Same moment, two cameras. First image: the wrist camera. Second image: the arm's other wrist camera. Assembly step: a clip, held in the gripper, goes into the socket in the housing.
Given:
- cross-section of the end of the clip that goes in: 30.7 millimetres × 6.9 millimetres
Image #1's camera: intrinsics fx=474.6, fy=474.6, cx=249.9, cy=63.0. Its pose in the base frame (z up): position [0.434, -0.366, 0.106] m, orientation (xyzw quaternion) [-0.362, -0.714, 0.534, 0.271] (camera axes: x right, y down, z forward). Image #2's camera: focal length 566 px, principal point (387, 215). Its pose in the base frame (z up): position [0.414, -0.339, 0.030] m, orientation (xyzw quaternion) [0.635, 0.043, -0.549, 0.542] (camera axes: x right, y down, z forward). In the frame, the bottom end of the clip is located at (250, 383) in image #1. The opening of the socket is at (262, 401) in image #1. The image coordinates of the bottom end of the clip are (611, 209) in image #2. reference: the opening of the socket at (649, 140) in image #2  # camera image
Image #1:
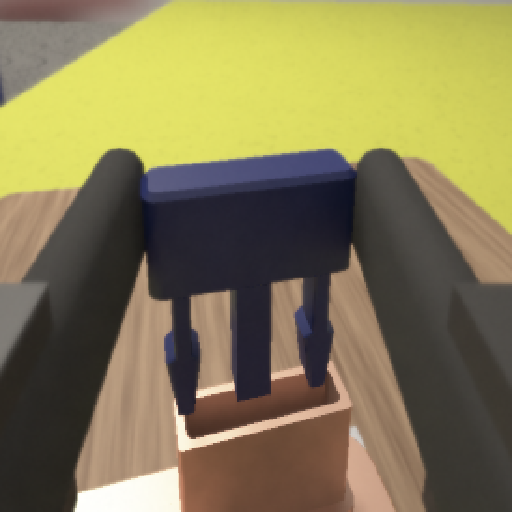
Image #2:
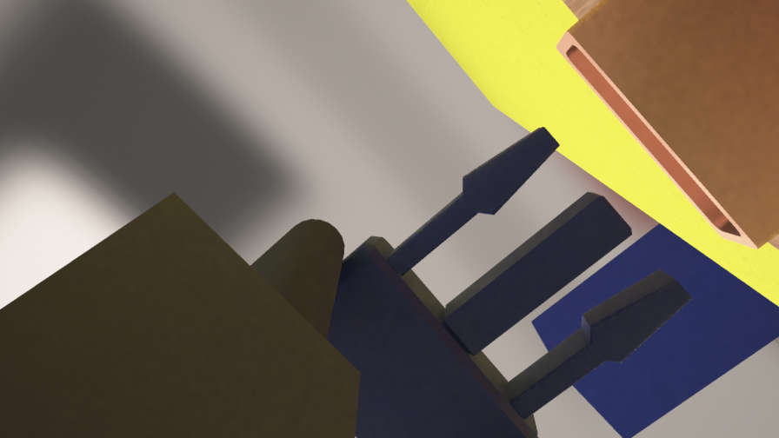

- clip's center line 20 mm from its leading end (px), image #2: (489, 306)

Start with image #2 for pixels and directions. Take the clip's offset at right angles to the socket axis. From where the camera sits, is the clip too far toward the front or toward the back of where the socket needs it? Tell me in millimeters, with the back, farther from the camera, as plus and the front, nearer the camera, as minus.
-2.5 mm

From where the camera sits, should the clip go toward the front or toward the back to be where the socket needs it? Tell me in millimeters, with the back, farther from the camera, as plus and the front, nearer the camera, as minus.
+2.5 mm
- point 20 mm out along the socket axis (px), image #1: (263, 321)

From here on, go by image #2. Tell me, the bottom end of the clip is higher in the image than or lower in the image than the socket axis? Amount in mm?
3.9 mm lower

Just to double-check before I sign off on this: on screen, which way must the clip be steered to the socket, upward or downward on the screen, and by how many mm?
Upward, 3.9 mm
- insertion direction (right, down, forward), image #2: [0.74, -0.64, -0.19]
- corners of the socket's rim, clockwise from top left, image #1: (182, 401), (327, 367), (342, 401), (186, 441)
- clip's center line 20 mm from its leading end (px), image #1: (250, 296)
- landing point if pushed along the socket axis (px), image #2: (674, 160)

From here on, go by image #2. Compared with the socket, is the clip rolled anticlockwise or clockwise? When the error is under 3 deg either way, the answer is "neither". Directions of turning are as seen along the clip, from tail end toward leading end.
neither

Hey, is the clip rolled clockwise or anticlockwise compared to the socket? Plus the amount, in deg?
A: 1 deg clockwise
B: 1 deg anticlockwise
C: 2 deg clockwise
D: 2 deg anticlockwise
C
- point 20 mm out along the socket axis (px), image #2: (526, 238)
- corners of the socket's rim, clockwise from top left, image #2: (573, 42), (744, 238), (718, 230), (564, 54)
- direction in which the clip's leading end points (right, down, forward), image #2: [0.74, -0.64, -0.19]
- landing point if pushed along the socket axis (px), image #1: (250, 420)

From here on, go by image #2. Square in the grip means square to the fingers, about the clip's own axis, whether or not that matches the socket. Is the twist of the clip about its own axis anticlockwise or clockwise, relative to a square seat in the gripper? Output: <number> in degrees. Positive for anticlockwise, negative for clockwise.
13

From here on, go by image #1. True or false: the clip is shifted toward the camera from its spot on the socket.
True

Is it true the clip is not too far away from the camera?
Yes
